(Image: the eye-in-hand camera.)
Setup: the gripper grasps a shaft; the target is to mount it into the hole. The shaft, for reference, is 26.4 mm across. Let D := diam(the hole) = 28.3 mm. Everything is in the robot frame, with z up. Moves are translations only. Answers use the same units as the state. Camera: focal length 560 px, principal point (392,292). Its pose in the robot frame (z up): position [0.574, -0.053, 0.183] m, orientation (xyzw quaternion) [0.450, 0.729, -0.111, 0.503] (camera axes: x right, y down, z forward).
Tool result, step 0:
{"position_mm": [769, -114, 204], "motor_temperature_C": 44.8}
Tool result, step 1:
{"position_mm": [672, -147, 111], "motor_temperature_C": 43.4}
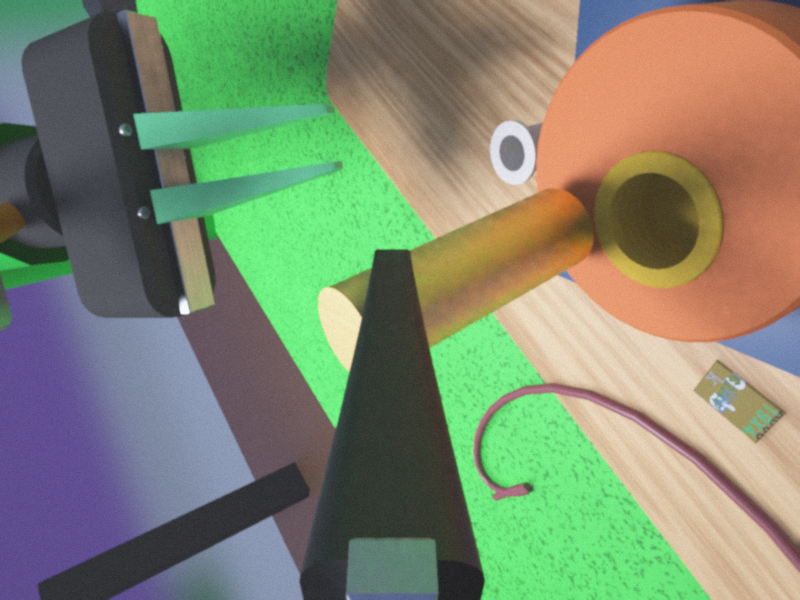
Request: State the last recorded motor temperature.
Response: 43.4 C
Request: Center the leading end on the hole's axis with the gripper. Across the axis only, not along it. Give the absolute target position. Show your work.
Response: Now at [672, -147, 111]
Move by [-14, 24, 0]
x: 672 - 14 = 658
y: -147 + 24 = -123
z: 111 + 0 = 111
Answer: [658, -123, 111]
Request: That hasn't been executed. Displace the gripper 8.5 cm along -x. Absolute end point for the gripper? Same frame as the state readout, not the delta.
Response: [587, -147, 111]
